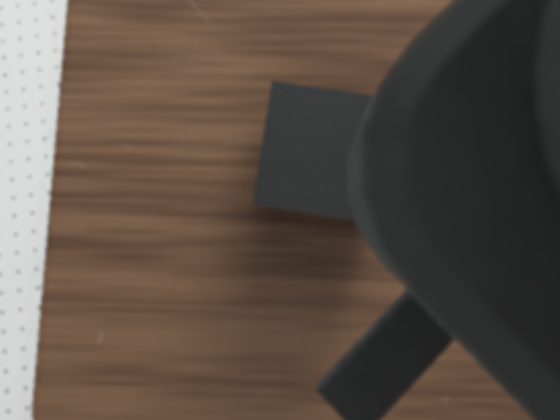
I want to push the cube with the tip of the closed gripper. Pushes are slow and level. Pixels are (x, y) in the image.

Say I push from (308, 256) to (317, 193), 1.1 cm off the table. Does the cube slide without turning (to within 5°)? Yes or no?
Yes

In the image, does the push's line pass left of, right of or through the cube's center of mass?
Through it

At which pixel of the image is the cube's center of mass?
(323, 154)

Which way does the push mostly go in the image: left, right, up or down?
up
